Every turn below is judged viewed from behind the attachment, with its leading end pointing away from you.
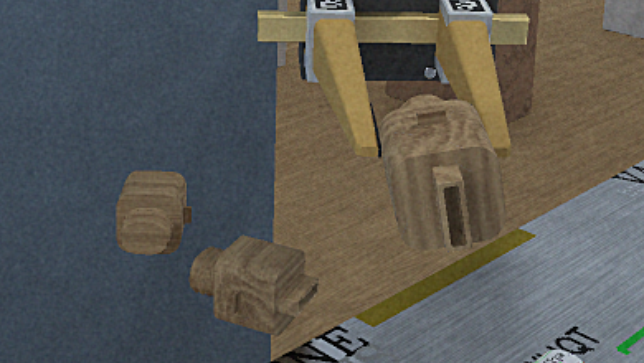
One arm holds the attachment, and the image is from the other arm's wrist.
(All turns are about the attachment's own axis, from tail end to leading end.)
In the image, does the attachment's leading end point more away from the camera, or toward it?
Toward
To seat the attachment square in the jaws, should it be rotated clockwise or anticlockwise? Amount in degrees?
Anticlockwise, 12°
